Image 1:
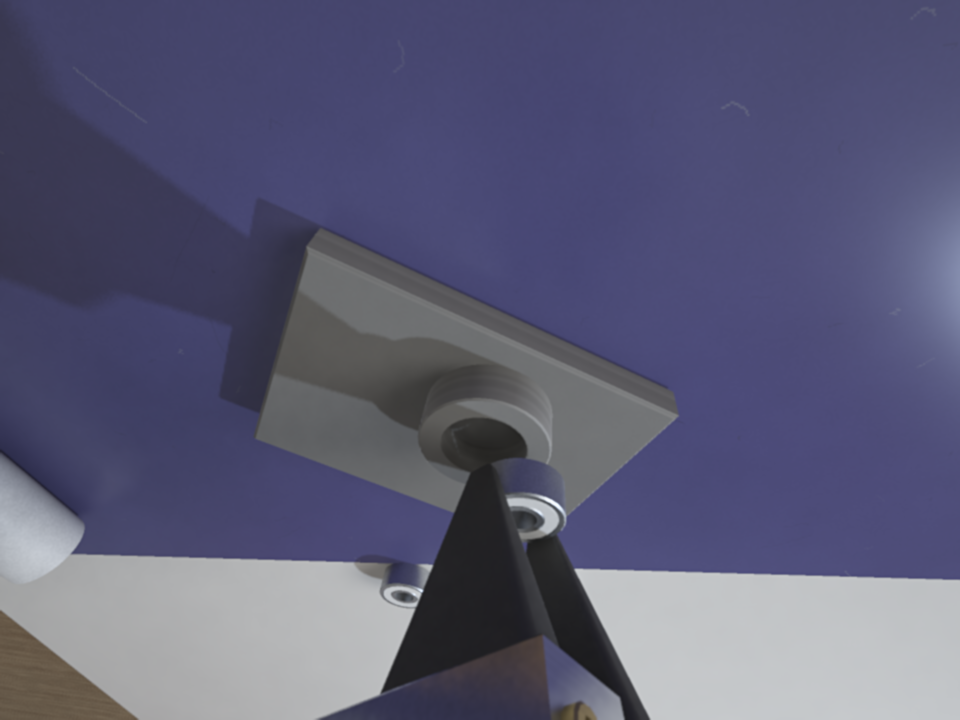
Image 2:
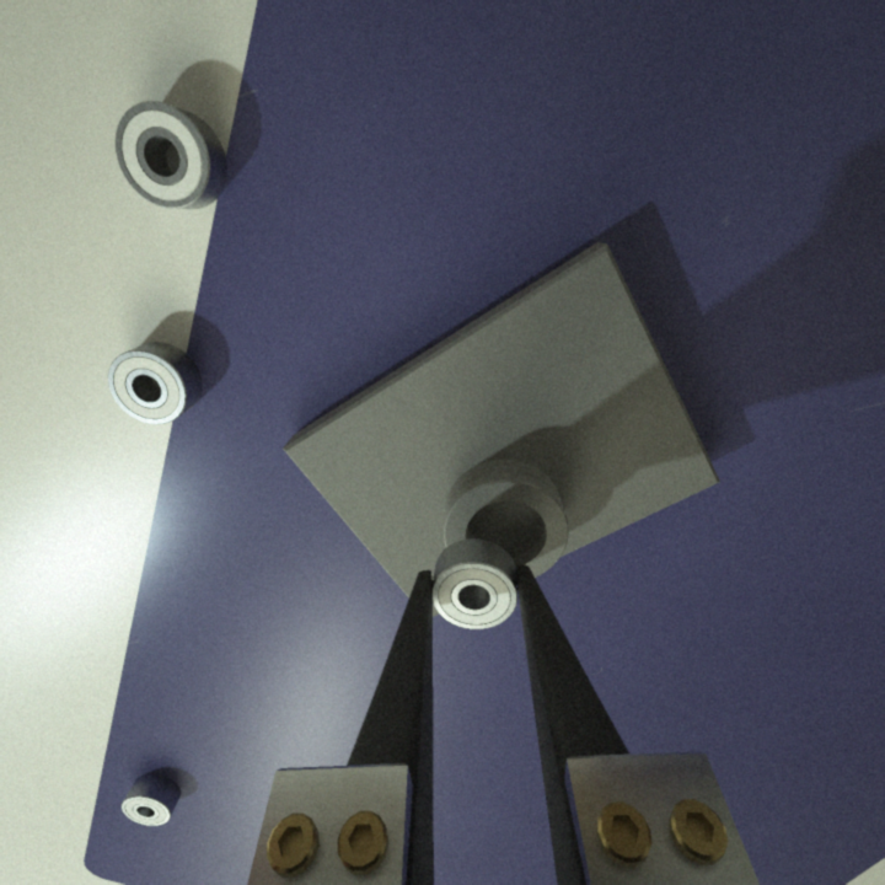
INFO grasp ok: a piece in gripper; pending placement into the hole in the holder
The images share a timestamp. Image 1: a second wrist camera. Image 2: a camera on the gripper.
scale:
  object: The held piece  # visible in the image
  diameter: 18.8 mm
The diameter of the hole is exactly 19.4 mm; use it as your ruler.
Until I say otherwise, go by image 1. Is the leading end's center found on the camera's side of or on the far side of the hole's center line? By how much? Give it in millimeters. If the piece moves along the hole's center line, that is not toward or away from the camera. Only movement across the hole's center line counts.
2.9 mm to the far side
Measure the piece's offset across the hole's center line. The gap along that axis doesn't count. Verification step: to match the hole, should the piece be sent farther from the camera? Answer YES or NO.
NO
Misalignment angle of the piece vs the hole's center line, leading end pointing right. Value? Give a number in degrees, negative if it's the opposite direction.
-2
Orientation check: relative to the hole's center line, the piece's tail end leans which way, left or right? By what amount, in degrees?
2 deg right
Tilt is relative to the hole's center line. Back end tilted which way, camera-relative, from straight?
Away from the camera.
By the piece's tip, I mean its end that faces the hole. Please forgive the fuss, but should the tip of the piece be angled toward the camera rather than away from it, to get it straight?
No
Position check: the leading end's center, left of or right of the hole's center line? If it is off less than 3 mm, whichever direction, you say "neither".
Right
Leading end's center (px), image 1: (520, 485)
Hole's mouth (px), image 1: (483, 447)
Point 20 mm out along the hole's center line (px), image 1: (472, 527)
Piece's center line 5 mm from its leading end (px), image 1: (519, 505)
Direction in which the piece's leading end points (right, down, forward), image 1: [0.08, -0.67, 0.73]
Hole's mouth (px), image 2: (506, 535)
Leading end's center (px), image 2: (475, 572)
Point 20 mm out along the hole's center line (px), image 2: (514, 593)
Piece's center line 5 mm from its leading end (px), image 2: (474, 586)
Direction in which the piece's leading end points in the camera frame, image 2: [0.09, -0.42, 0.90]
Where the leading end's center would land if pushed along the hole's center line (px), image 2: (474, 554)
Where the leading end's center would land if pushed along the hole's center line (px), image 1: (522, 460)
